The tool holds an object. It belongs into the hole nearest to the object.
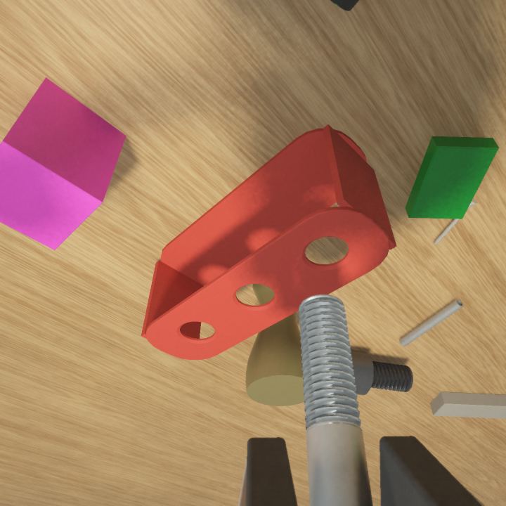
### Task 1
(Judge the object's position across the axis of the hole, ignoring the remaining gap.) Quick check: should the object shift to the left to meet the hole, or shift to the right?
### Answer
It should shift to the right.
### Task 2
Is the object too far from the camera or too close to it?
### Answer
Too close to the camera, by 4 mm.
